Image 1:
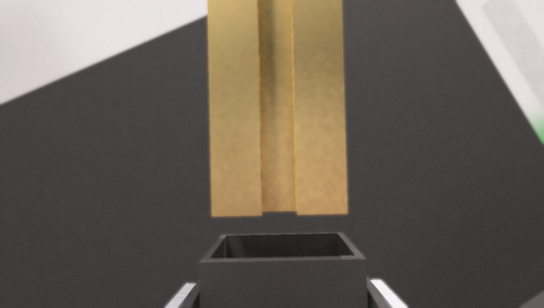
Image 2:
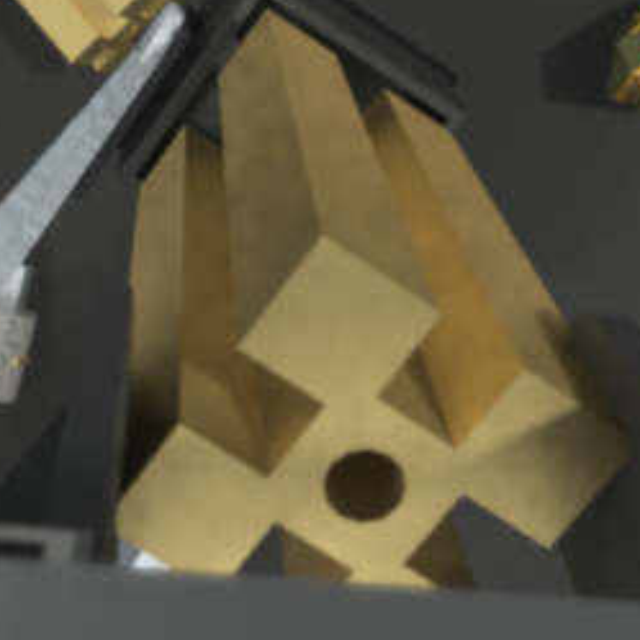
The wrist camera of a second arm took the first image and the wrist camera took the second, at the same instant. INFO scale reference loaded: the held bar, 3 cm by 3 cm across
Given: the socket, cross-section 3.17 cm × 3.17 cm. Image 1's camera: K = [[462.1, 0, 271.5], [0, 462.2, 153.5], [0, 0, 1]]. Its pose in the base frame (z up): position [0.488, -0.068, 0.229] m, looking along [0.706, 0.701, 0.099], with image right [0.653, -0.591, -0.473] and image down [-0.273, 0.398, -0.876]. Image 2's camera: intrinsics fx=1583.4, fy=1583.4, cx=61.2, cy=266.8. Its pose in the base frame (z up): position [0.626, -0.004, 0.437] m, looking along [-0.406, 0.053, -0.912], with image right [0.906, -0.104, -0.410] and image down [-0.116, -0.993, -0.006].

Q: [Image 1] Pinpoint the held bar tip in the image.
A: (279, 208)

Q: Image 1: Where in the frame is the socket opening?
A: (282, 244)

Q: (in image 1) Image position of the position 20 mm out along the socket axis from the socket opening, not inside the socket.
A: (280, 164)

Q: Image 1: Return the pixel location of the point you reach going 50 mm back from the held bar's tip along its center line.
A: (274, 12)

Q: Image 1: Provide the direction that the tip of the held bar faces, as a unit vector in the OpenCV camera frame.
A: [0.02, 1.00, -0.02]

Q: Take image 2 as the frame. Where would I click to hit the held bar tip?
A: (292, 160)

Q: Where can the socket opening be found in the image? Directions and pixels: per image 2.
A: (289, 147)

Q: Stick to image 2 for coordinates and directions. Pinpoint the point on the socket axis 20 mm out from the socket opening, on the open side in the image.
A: (298, 188)

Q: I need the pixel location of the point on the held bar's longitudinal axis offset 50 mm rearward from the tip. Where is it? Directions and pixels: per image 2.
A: (320, 286)

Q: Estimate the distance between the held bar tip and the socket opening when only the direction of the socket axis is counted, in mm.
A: 8.9 mm

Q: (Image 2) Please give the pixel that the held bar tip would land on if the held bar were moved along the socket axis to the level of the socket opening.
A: (289, 143)

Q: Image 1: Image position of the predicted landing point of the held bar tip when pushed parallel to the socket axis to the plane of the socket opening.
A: (280, 243)

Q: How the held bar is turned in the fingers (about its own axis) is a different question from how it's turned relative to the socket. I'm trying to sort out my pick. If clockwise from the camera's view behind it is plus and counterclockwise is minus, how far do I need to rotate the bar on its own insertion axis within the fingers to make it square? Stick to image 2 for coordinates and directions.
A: -31°

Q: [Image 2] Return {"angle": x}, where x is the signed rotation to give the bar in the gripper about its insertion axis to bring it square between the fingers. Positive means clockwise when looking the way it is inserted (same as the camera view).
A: {"angle": -31}

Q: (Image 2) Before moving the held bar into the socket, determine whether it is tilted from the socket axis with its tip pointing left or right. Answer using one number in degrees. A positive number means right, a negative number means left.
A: 0

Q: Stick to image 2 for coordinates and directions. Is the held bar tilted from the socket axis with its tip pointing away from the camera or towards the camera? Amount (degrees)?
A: 0°

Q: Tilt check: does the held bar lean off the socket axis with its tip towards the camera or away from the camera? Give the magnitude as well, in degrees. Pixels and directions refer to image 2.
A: 0°
